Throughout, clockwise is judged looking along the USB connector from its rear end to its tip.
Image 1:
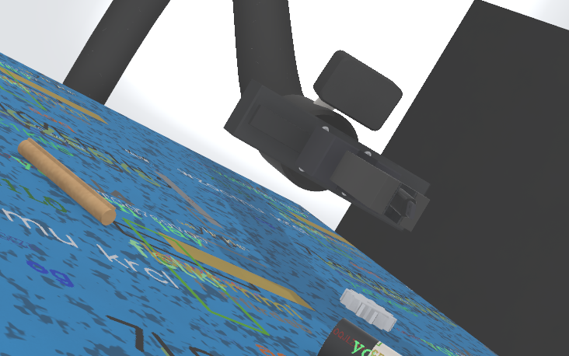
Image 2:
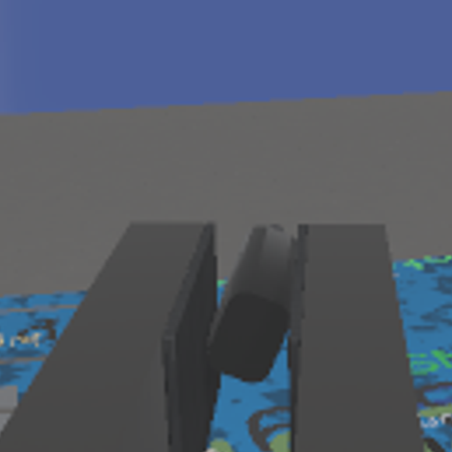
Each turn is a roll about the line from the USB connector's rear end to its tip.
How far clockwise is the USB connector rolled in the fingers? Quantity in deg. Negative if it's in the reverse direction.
22

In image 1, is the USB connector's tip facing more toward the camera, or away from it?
Toward

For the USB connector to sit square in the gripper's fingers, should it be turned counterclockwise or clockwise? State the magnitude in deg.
Counterclockwise, 22°
